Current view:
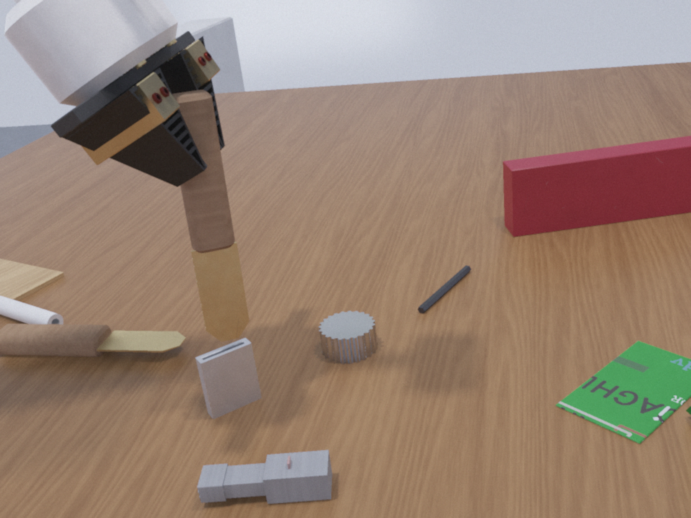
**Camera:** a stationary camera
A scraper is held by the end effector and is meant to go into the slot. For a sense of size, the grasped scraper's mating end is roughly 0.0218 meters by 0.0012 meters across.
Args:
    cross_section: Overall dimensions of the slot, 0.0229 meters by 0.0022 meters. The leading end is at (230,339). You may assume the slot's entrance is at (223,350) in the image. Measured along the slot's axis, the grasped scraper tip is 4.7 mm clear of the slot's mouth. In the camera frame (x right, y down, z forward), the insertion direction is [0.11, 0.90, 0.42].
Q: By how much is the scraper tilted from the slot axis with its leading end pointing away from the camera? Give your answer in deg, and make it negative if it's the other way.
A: -0.8

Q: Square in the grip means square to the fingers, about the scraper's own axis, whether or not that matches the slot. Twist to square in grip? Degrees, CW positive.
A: +27.9°

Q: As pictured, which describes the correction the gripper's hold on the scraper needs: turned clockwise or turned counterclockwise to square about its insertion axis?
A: It needs to be turned clockwise.

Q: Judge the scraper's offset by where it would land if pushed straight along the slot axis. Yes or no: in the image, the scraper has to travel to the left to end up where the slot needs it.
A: Yes

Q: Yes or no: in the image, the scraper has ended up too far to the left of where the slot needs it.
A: No

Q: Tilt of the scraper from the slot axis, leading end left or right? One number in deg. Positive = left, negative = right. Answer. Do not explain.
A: 1.4

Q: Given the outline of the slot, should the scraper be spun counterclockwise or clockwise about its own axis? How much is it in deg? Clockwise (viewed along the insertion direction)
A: counterclockwise, 14.8 degrees

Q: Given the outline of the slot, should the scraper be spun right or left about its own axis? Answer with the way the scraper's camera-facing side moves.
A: right
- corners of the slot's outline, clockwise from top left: (201,357), (243,341), (245,343), (203,359)
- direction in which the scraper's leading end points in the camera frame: [0.09, 0.91, 0.40]
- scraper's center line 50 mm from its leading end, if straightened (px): (211,249)
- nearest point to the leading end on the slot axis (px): (221,342)
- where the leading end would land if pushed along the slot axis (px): (231,347)
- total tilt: 1.6 degrees
